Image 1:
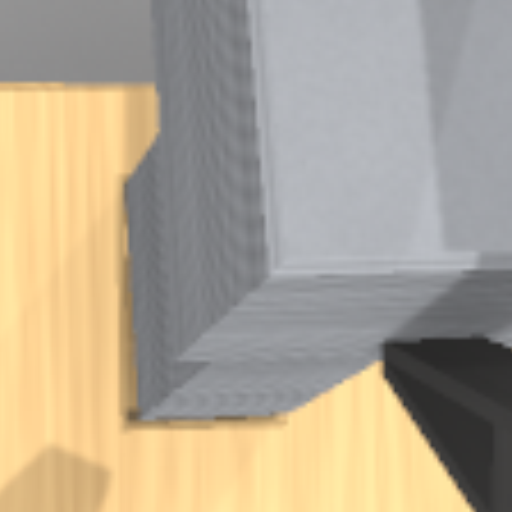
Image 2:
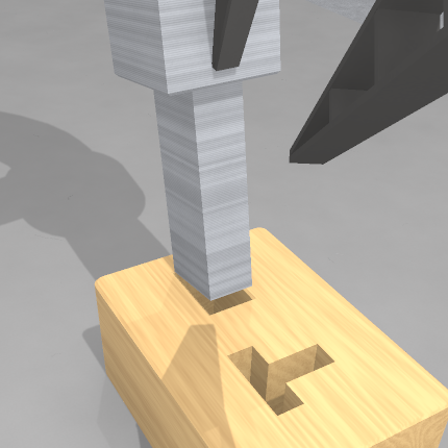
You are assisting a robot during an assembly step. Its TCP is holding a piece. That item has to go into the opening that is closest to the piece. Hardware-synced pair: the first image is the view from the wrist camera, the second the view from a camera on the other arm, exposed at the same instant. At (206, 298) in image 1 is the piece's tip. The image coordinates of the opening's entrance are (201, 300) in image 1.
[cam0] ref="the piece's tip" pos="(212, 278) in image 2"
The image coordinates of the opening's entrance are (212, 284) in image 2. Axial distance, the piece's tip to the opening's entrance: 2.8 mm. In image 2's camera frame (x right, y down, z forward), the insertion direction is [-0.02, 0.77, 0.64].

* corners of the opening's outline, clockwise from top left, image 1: (123, 181), (274, 180), (279, 418), (127, 423)
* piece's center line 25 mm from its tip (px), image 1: (252, 254)
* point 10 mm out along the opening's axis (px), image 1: (218, 299)
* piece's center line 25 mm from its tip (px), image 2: (207, 220)
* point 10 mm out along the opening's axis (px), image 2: (212, 264)
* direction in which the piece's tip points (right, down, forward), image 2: [0.07, 0.85, 0.51]
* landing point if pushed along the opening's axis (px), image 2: (212, 284)
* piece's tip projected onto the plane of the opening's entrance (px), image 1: (201, 299)
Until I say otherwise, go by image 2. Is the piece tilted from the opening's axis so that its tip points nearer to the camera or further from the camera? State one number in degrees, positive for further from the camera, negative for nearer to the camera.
-9
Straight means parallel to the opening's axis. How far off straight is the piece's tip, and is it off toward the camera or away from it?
9°, toward the camera
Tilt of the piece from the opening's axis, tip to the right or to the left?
right
